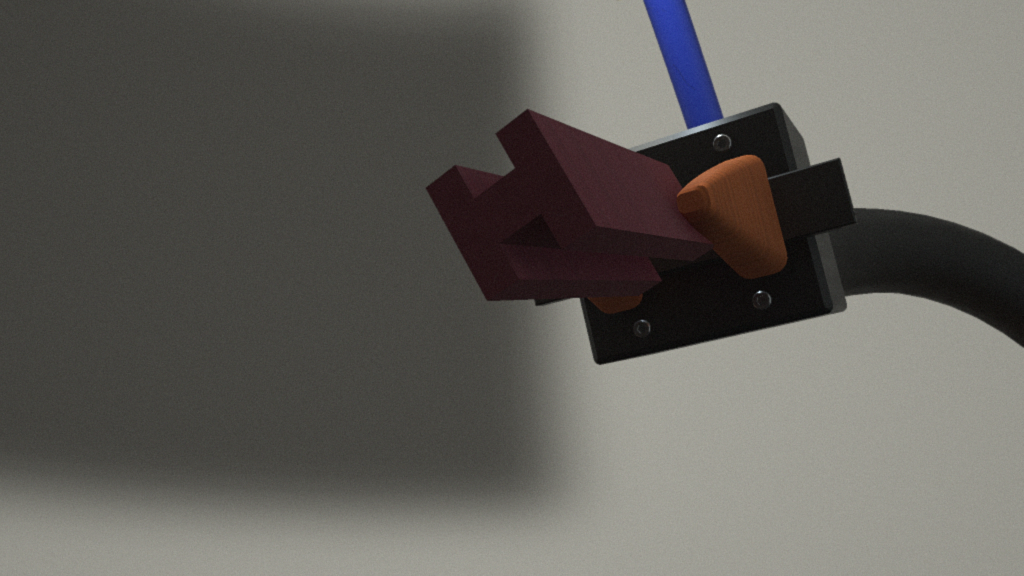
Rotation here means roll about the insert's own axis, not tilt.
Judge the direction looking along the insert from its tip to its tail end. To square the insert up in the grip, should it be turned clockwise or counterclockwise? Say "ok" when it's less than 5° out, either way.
Clockwise
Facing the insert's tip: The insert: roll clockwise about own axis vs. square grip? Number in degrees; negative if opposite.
-18
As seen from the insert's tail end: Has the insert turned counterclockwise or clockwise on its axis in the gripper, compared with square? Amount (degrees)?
18° clockwise
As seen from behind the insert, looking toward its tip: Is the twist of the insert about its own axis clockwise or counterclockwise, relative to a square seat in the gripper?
Clockwise
